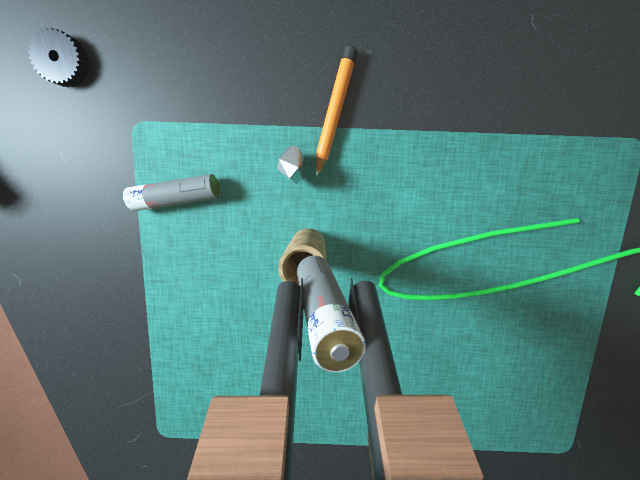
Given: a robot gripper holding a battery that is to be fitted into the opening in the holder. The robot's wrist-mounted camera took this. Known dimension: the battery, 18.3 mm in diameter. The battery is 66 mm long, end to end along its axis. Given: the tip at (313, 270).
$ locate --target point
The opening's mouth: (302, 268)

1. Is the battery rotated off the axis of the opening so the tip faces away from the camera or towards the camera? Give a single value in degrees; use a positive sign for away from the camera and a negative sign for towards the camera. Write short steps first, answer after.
Tip at (313, 270)
50 mm back along its center line: (331, 324)
If it were straight, that would be at (309, 309)
The difference has a component of 12.0 px away from the camera
At about 2.44 px/mm, that's 12.0 / 2.44 = 4.9 mm
Its tail end leans asin(4.9 / 50) = 6° that way, so its tip points towards the camera
So: -6

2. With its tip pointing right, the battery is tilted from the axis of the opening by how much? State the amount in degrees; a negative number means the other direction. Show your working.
Tip at (313, 270)
50 mm back along its center line: (331, 324)
If it were straight, that would be at (309, 309)
The difference has a component of 24.7 px right
At about 2.62 px/mm, that's 24.7 / 2.62 = 9.4 mm
Its tail end leans asin(9.4 / 50) = 11° that way, so its tip points left
So: -11

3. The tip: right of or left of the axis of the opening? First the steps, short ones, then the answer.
Tip at (313, 270), opening at (302, 268)
Gap along the axis ≈ 4.4 mm
Pushed straight in, it lands at (313, 268)
Its miss has a component of 11.2 px right
Scale that way ≈ 1.75 px/mm
Offset = 11.2 / 1.75 = 6.4 mm
So: Right
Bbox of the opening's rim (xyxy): [285, 252, 319, 285]
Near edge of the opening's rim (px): (305, 252)
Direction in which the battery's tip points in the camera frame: [-0.16, -0.31, 0.94]
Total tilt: 12°
